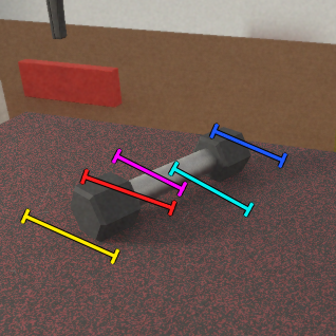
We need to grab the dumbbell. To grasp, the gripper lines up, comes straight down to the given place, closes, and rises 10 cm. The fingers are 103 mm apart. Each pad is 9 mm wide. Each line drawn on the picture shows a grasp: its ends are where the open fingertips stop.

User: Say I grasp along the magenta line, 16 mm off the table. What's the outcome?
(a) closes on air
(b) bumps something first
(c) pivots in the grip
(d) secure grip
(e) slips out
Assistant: d
